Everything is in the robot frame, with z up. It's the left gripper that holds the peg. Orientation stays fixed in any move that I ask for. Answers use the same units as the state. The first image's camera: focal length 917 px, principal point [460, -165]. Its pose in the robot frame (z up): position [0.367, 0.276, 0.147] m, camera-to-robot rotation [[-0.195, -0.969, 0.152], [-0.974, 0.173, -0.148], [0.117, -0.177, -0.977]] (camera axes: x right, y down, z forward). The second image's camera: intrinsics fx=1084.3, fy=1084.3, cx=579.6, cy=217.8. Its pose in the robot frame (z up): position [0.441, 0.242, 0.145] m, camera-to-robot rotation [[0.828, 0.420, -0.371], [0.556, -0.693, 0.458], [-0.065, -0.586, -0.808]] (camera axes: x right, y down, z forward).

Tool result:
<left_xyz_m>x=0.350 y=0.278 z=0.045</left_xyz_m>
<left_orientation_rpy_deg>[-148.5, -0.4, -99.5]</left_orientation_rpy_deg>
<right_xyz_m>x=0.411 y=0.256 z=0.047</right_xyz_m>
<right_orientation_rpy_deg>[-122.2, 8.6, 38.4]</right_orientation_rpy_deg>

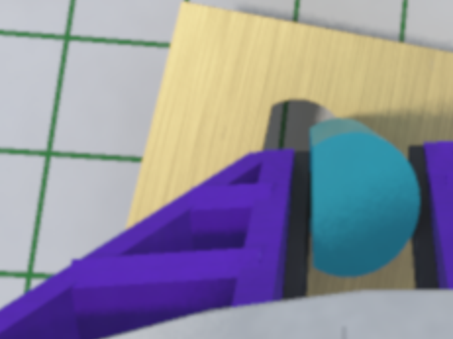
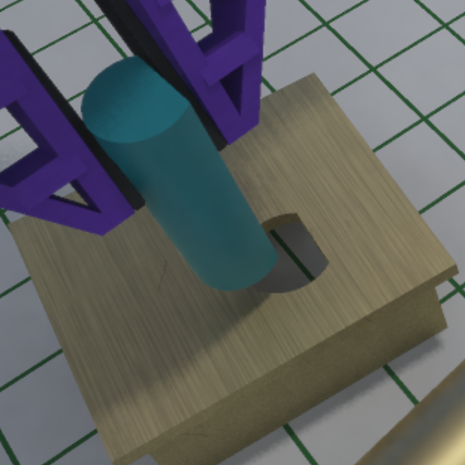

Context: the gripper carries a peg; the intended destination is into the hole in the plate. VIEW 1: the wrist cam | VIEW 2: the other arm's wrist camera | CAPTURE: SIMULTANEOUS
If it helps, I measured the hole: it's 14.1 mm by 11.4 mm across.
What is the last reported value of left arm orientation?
[-148.5, -0.4, -99.5]
